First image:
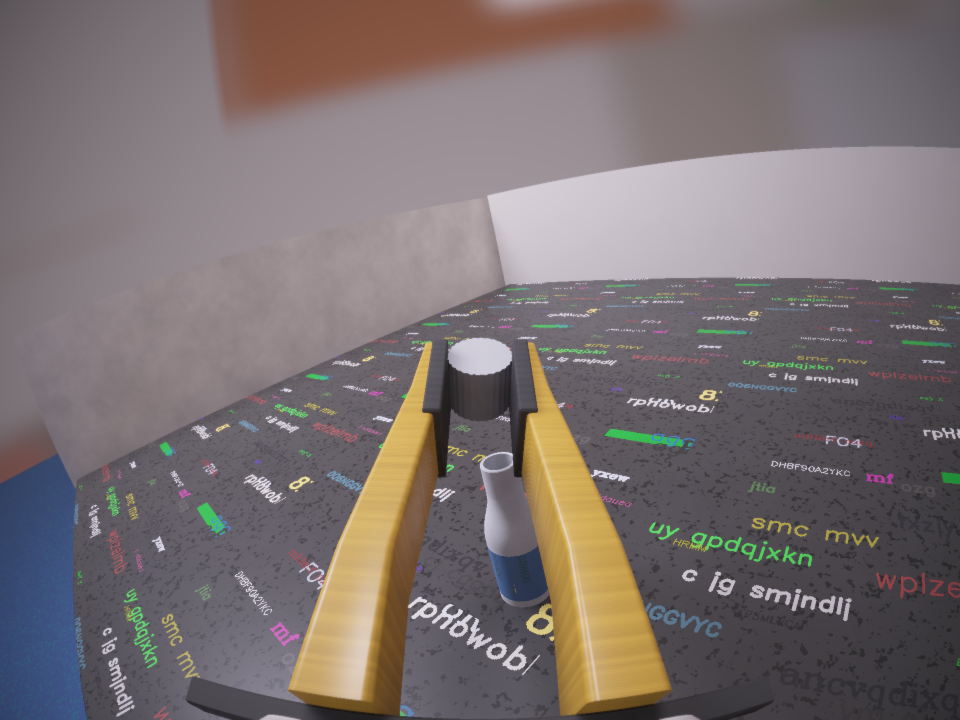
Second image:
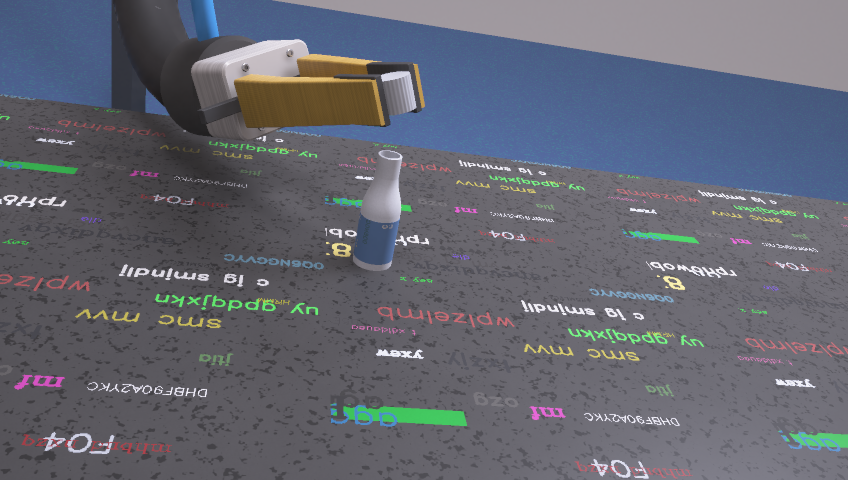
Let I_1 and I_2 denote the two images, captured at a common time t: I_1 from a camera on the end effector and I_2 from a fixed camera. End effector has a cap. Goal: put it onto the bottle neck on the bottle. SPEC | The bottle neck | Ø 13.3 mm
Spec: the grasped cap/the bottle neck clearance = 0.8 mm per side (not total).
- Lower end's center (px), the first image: [479, 400]
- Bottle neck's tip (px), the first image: [498, 461]
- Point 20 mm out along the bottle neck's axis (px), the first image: [486, 411]
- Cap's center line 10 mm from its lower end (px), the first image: [479, 376]
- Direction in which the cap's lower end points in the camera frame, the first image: [0.00, 0.82, 0.58]
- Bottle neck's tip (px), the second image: [390, 154]
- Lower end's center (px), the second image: [397, 110]
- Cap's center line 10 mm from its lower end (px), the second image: [394, 91]
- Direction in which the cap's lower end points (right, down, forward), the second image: [0.18, 0.90, 0.40]
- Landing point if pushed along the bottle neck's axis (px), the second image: [390, 153]
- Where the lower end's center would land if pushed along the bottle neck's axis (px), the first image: [494, 464]
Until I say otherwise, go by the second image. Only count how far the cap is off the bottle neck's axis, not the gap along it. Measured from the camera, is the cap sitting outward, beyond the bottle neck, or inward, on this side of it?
Outward
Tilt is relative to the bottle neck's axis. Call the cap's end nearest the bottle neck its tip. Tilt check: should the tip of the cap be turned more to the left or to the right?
left
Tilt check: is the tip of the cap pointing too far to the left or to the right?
right
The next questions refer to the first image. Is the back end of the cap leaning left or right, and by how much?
Right, 10°
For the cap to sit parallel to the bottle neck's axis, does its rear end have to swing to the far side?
Yes
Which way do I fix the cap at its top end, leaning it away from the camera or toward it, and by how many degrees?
Away from the camera, 18°
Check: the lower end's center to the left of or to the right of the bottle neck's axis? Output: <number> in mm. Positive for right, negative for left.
-2
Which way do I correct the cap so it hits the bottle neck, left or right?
right
